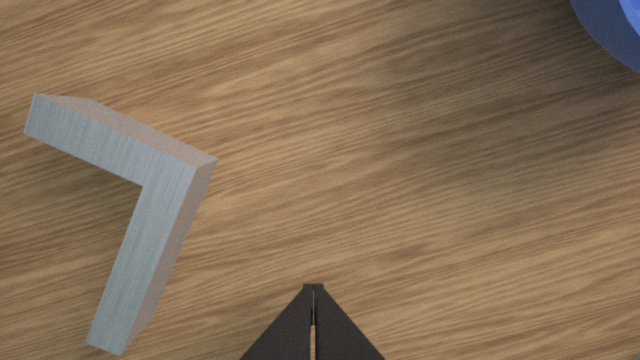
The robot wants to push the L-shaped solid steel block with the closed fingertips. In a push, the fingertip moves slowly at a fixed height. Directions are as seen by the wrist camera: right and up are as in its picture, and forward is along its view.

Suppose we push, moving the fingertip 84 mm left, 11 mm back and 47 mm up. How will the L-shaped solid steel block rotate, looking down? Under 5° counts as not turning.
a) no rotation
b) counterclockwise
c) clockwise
b

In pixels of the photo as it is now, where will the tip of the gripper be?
(136, 202)

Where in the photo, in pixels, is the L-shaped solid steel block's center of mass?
(142, 213)
